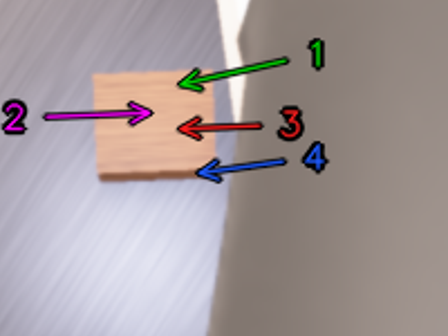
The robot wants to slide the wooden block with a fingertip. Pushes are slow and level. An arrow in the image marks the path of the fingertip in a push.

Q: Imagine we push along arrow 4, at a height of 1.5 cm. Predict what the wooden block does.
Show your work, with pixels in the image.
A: The push goes from (283, 161) to (199, 173).
In the image, it goes mostly left.
The center of mass is at (154, 128).
The push's line passes below the center of mass.
Pushing left, below the center of mass, turns it clockwise.
Answer: It slides, and turns clockwise by about 10° (seen from above).
